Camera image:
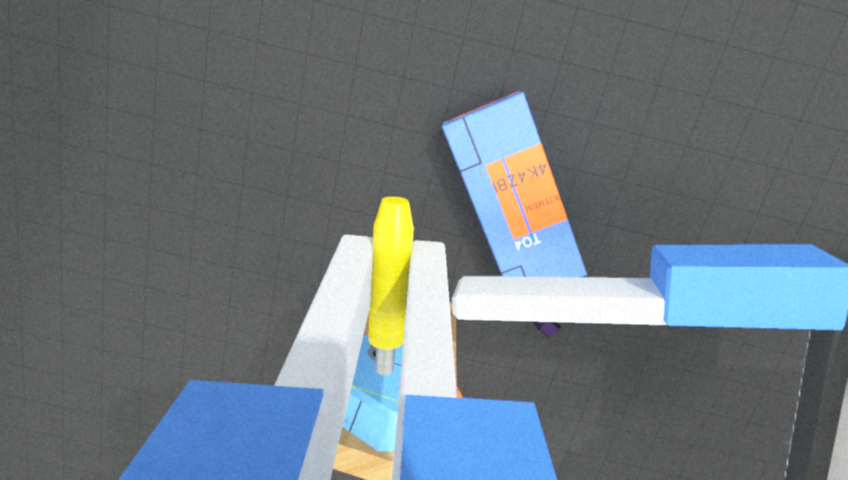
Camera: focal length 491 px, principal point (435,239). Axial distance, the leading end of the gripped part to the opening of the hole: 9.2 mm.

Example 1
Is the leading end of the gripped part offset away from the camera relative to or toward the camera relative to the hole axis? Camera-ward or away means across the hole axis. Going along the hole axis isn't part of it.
toward
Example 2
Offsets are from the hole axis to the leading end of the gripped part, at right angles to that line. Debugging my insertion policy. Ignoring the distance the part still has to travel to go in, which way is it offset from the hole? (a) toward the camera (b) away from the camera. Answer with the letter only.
a
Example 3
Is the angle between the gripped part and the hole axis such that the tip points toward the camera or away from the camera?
away
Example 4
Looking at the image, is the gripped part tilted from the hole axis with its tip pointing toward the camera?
no
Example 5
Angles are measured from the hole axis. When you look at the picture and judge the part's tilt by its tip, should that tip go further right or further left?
The tip should go further left.
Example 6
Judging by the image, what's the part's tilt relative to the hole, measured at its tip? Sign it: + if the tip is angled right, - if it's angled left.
15°
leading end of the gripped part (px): (384,371)
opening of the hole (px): (381,355)
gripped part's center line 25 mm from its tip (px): (389,294)
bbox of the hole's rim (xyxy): [372, 349, 390, 360]
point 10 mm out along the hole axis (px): (390,330)
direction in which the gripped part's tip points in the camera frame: [-0.09, 0.93, 0.36]
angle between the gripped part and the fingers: 90°
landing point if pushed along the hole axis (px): (374,396)
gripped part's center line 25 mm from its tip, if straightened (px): (413,297)
